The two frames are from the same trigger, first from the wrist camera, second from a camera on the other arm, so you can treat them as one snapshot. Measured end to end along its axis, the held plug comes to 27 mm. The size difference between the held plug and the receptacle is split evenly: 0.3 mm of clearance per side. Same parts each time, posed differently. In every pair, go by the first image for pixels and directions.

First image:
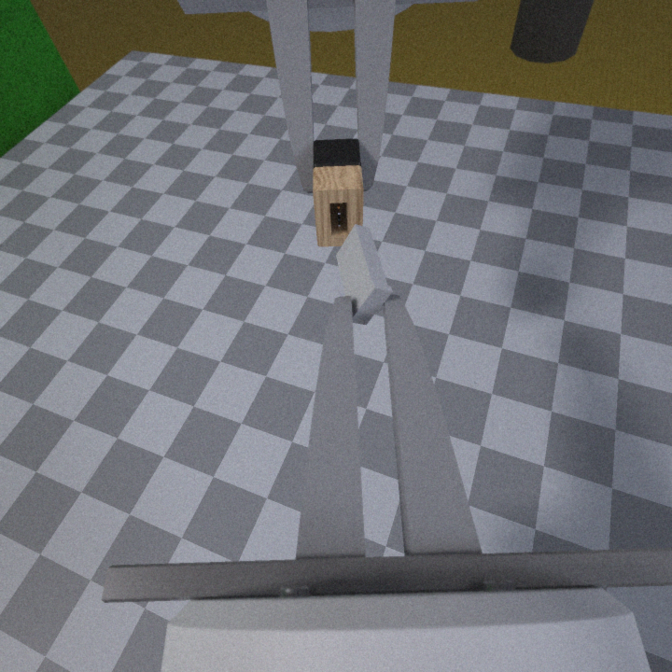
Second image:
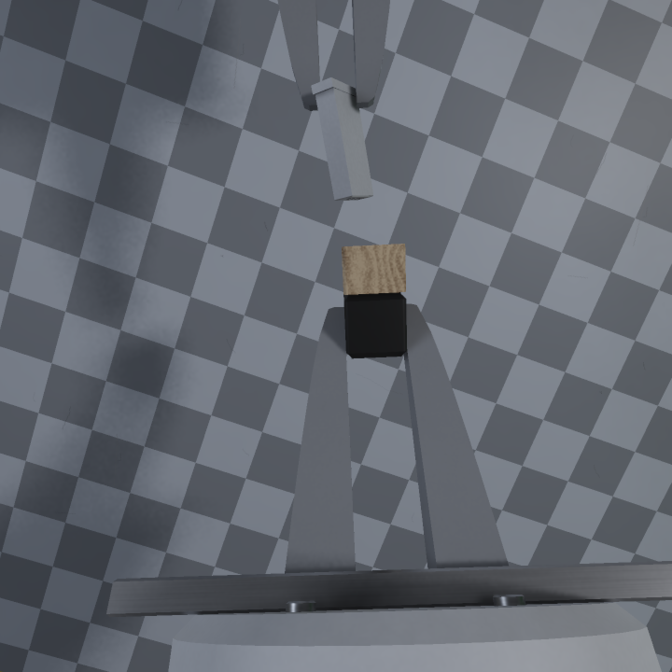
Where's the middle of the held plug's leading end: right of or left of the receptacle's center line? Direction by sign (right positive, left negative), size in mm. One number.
+4
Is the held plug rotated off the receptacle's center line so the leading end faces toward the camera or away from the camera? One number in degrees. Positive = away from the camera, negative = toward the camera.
+1
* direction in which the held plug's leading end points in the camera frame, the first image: [-0.16, -0.80, 0.58]

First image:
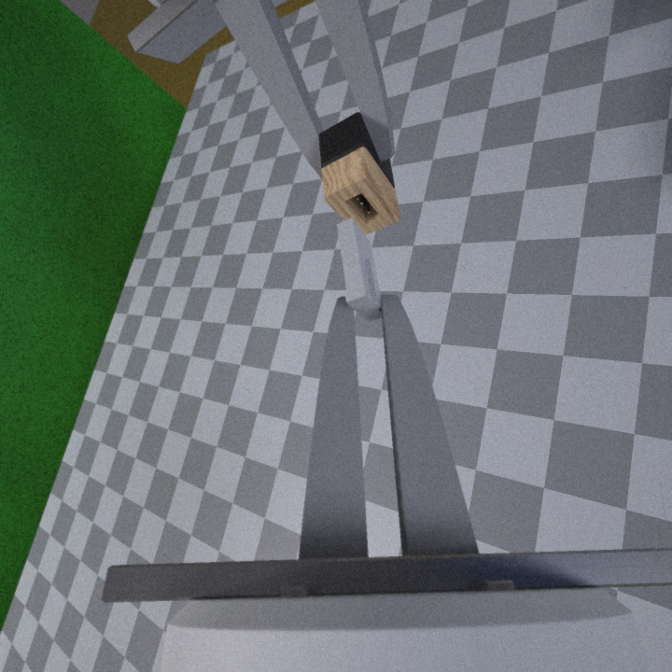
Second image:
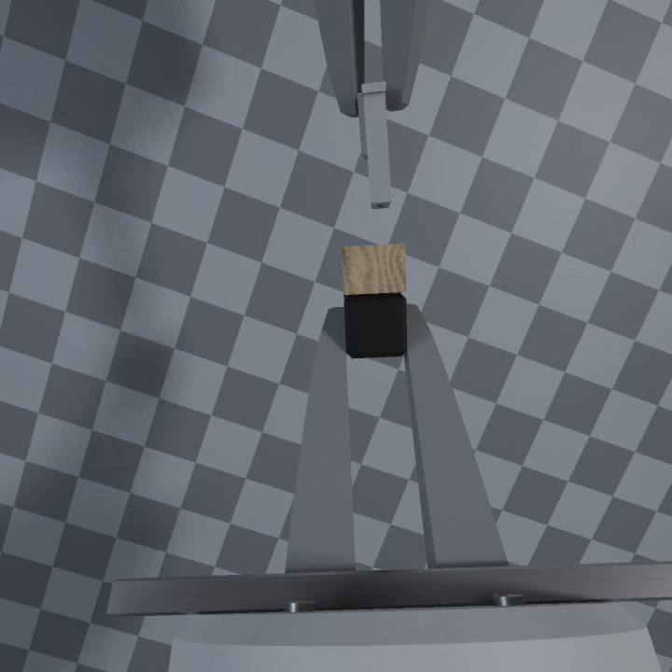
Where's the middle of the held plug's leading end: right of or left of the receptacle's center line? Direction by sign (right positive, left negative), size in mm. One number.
-4
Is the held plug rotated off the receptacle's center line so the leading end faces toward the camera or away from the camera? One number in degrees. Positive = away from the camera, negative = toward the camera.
0
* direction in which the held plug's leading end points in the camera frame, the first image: [-0.12, -0.90, 0.43]

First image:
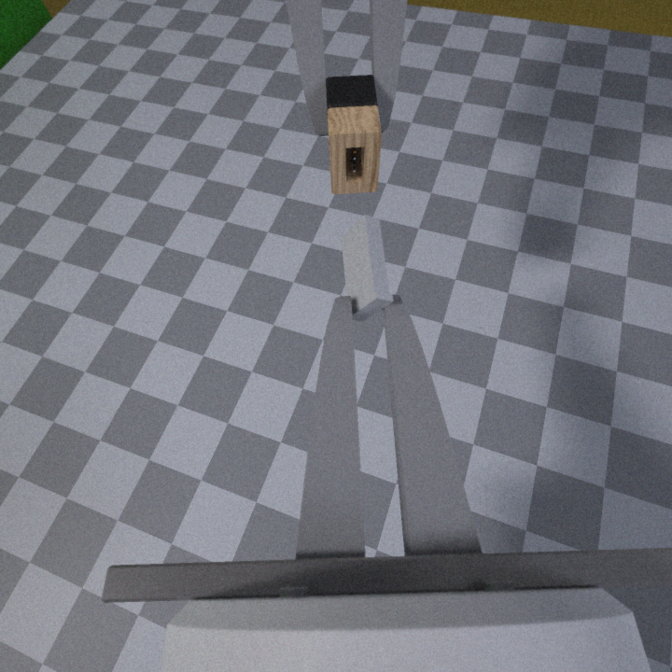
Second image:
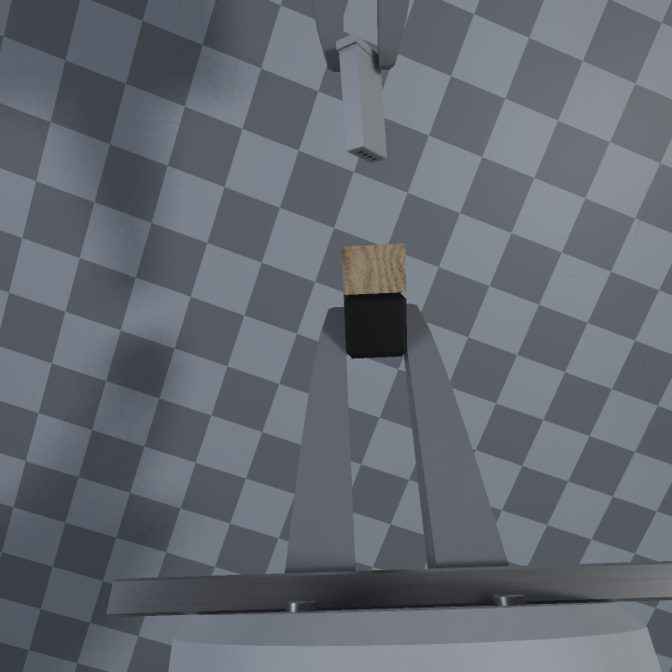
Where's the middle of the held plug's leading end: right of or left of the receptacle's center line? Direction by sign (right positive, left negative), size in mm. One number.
0
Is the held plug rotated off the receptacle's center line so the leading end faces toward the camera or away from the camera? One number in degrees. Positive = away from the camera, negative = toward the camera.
-6
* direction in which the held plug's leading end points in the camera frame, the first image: [-0.08, -0.93, 0.35]

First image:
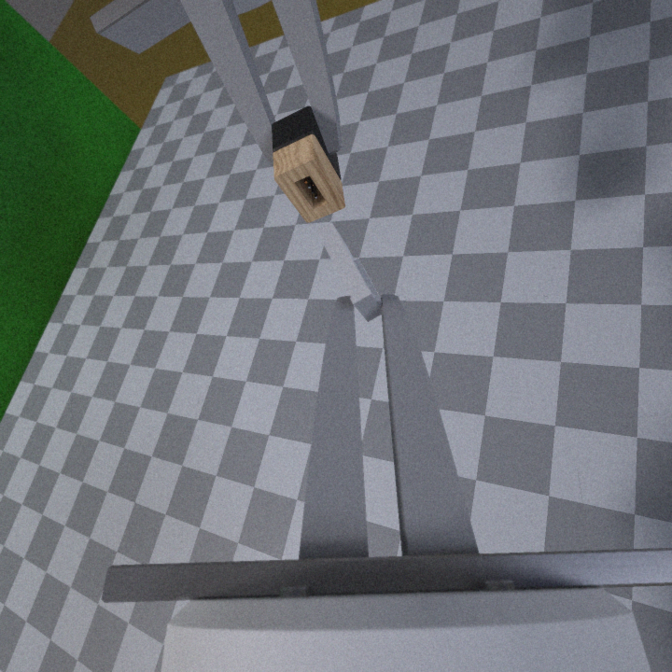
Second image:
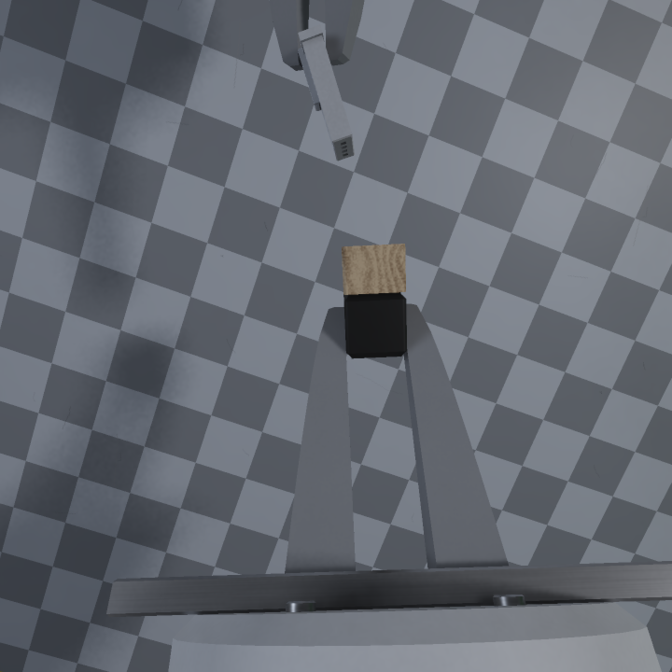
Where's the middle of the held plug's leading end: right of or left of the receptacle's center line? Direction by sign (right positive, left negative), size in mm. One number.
+5
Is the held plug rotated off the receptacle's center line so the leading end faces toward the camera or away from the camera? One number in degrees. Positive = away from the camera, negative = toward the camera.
-4
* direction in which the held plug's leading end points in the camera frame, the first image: [-0.39, -0.82, 0.41]
